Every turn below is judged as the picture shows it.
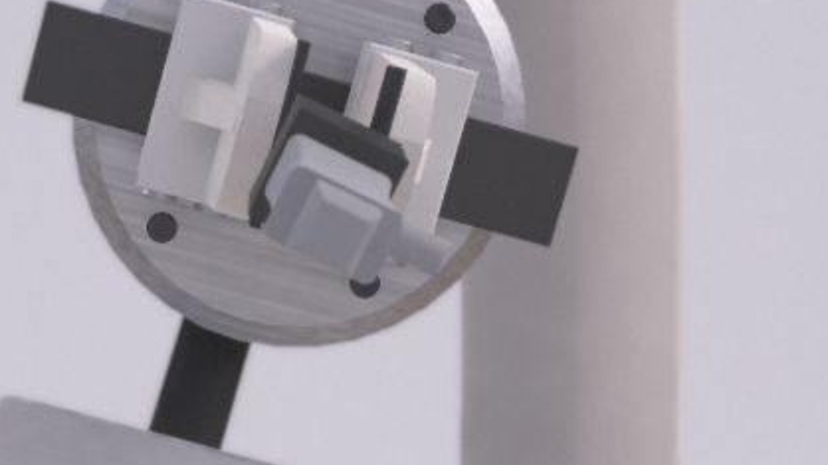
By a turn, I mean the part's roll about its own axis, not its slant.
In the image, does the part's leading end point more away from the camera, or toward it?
Toward

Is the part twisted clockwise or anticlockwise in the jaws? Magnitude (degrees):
11° clockwise

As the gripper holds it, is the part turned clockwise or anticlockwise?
Clockwise
